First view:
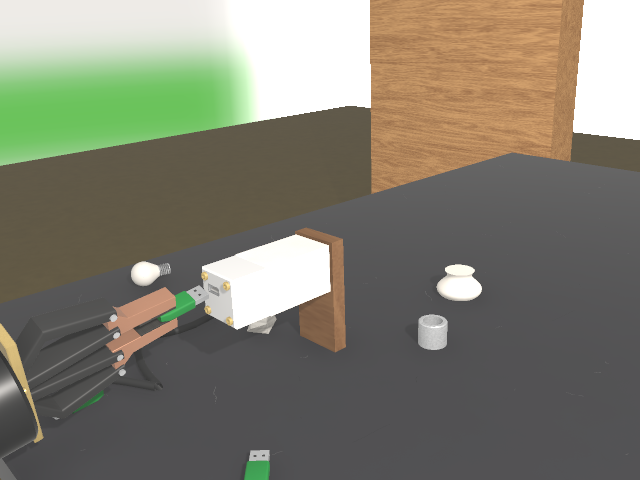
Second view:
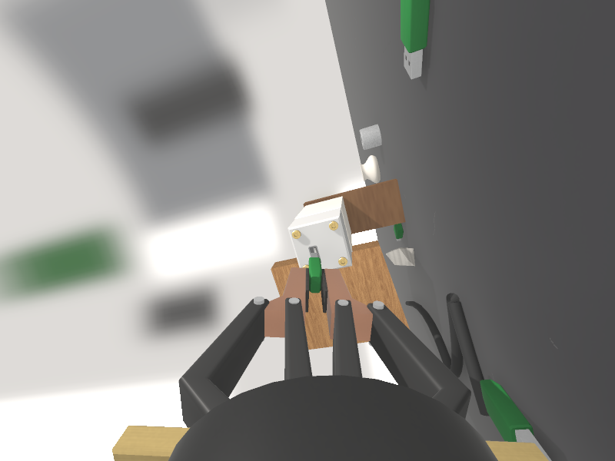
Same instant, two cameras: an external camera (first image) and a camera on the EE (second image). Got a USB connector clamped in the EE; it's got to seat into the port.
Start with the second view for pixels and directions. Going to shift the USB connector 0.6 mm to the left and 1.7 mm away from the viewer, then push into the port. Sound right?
No. That move goes the wrong way. Swing the USB connector's back end 7° to the left and 4° away from the viewer, pivoting on its tip. Turn it 18° anticlockwise, as seen from its back end. Move the USB connector 0.6 mm to the left and 1.7 mm toward the viewer. Then guide it straight in.
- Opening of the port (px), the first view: (213, 289)
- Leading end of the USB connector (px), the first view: (204, 291)
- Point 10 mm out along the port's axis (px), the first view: (201, 294)
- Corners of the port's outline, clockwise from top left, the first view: (208, 284), (218, 289), (218, 295), (208, 290)
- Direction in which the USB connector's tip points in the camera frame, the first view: [0.73, -0.37, 0.57]
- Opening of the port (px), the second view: (314, 255)
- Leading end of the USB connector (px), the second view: (313, 260)
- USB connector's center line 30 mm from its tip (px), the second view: (315, 278)
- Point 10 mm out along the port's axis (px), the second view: (313, 260)
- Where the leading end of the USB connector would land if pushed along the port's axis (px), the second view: (314, 257)
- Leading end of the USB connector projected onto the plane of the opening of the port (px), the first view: (212, 288)
